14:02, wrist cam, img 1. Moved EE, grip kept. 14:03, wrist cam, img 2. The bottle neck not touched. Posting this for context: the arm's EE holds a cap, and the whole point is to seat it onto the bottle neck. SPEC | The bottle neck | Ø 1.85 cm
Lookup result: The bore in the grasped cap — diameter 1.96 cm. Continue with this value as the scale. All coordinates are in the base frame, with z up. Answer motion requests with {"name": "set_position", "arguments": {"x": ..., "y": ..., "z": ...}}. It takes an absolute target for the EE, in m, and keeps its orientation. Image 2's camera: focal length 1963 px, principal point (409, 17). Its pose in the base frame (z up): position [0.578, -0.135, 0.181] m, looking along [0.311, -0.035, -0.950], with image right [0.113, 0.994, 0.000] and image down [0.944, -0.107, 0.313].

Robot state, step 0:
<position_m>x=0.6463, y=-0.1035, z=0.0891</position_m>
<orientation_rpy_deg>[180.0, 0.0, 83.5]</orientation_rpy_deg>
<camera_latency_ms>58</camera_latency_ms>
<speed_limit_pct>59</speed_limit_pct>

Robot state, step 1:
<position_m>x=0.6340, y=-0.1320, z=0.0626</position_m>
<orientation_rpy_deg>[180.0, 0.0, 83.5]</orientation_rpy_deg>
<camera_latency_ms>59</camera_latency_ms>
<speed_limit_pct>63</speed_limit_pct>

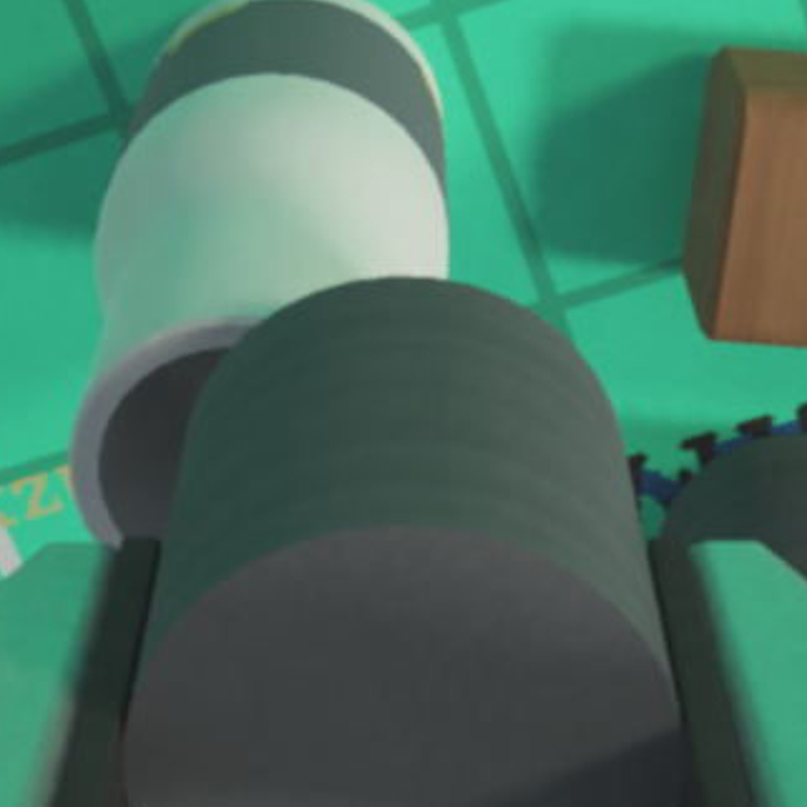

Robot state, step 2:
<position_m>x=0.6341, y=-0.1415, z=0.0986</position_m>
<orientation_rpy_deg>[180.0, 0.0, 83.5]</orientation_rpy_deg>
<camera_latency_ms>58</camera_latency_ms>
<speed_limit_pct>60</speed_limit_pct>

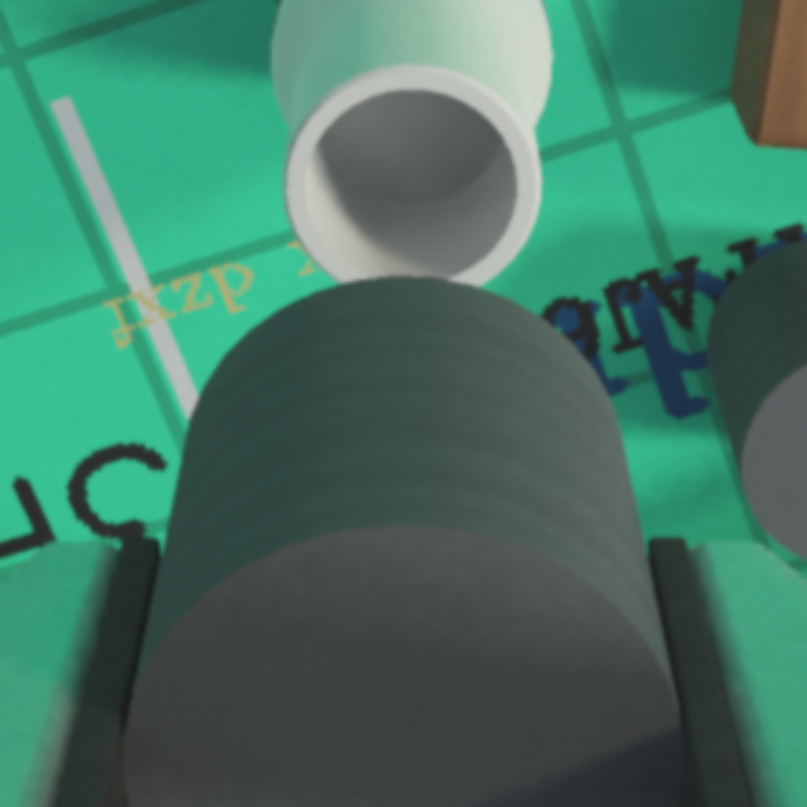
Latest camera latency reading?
58 ms
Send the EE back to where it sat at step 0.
{"name": "set_position", "arguments": {"x": 0.6463, "y": -0.1035, "z": 0.0891}}
